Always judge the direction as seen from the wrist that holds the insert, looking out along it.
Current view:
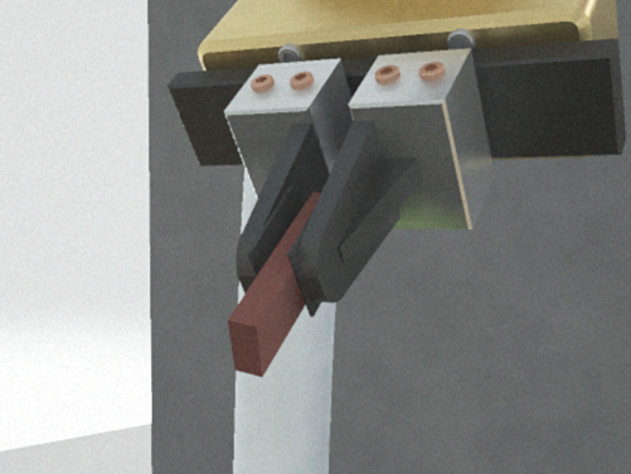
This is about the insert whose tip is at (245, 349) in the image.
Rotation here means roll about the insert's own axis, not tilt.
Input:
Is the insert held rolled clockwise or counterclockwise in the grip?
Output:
Counterclockwise
